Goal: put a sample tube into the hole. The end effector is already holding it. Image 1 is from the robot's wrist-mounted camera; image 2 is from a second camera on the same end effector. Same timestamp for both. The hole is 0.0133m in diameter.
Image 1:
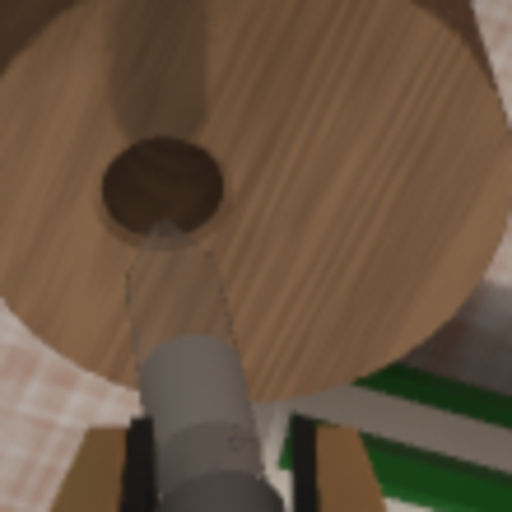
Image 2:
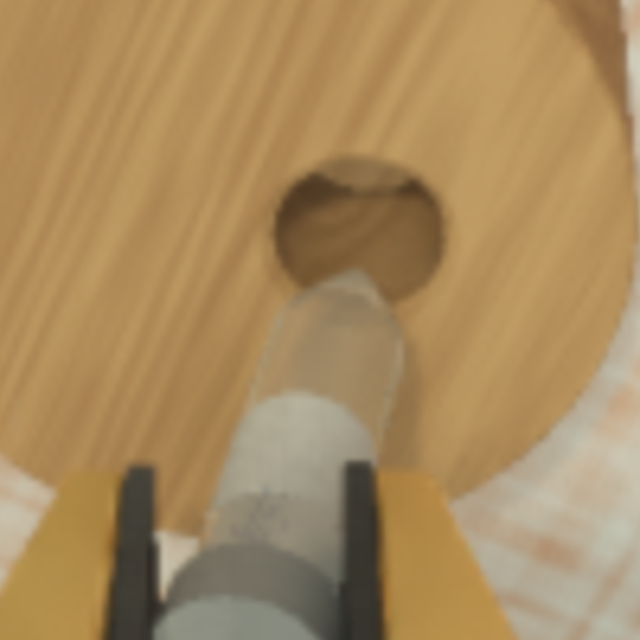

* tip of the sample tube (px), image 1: (163,228)
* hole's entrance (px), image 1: (162,194)
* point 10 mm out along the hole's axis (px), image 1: (163,253)
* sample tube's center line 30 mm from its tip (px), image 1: (201,432)
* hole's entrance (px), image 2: (359,243)
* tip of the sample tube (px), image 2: (355,283)
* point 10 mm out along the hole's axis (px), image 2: (352,311)
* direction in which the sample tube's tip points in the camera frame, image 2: [0.16, -0.54, 0.82]
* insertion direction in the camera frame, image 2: [0.06, -0.55, 0.84]
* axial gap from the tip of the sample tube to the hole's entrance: 5.9 mm
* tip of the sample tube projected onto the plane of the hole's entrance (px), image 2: (359,243)
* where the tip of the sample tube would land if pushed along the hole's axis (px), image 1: (162,194)
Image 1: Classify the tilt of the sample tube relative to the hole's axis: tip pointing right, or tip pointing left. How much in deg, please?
left, 6 degrees
